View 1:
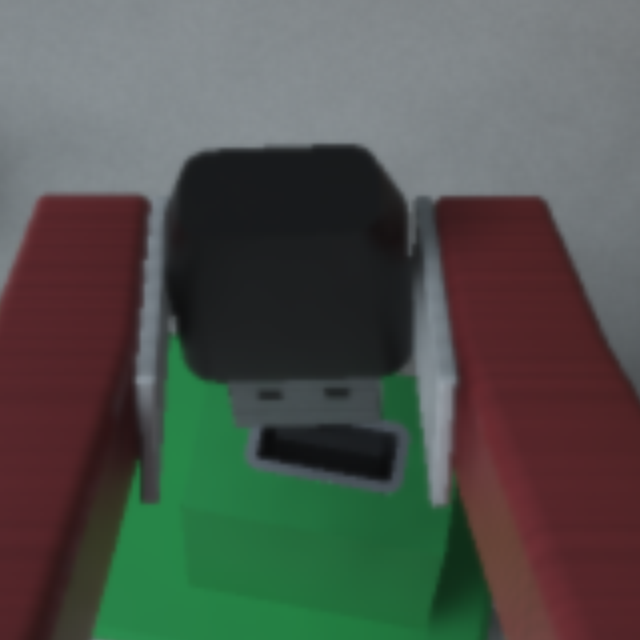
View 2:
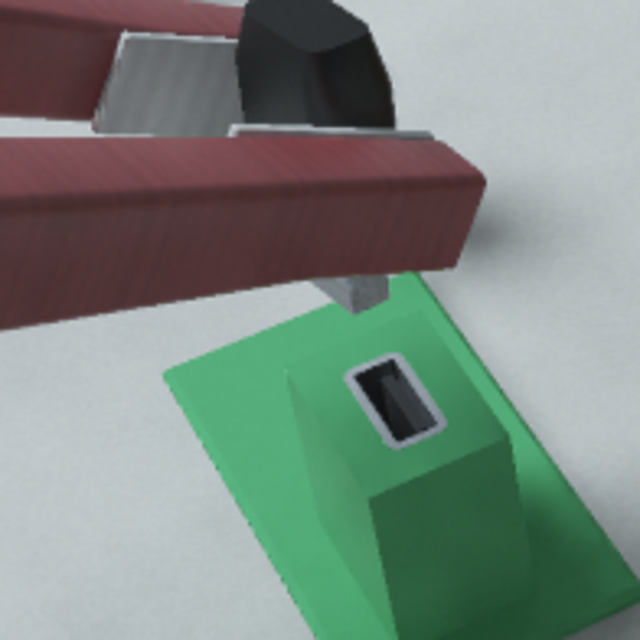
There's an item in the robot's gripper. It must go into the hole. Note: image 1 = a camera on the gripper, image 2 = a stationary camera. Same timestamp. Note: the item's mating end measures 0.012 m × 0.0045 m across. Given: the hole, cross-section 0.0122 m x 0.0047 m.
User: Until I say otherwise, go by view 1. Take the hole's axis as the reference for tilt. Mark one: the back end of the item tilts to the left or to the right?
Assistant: left
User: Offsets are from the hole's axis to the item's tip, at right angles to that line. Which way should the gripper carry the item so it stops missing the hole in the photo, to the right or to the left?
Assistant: It should carry it to the right.
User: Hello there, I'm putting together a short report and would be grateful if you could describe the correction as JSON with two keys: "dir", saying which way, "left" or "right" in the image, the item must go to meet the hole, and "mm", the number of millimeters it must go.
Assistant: {"dir": "right", "mm": 1.9}
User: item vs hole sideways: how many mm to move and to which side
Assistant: 1.9 mm, right
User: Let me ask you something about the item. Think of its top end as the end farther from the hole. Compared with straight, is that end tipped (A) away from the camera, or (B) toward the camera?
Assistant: A
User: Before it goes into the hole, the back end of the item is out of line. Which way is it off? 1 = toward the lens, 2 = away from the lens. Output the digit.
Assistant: 2
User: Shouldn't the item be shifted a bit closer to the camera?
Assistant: No
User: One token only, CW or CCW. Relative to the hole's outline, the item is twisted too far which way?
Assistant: CCW
